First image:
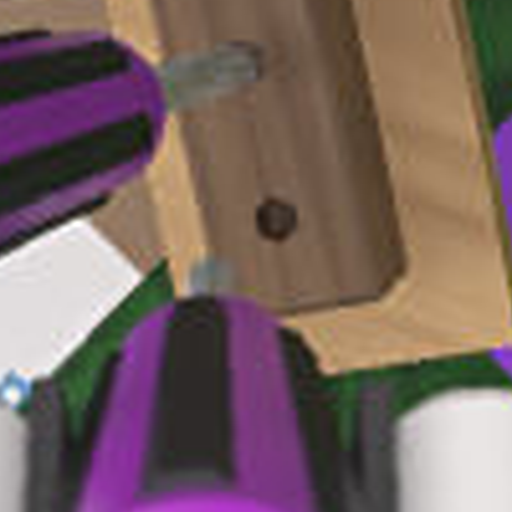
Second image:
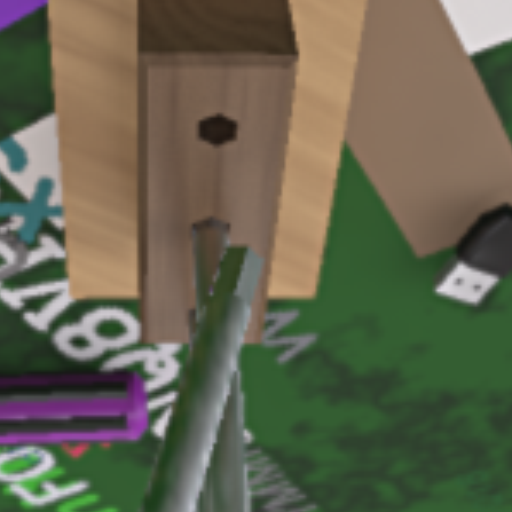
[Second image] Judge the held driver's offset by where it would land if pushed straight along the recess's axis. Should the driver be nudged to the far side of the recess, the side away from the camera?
Yes
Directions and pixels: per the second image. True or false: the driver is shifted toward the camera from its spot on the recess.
True
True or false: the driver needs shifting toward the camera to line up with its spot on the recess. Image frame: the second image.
False
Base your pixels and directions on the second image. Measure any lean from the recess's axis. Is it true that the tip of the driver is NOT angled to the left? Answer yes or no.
yes
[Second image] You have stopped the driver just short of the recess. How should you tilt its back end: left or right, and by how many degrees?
Right, 16°
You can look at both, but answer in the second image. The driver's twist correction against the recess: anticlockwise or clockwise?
The twist correction is anticlockwise.
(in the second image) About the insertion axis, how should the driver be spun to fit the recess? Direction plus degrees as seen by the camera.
CCW 13°
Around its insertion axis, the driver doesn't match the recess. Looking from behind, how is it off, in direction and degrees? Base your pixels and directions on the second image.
Clockwise by 13°
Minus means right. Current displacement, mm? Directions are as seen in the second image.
-2.2 mm
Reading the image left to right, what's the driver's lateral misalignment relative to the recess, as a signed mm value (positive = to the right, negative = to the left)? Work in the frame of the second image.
+2.2 mm
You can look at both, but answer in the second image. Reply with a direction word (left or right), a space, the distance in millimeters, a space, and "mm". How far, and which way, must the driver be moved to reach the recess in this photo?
left 2.2 mm
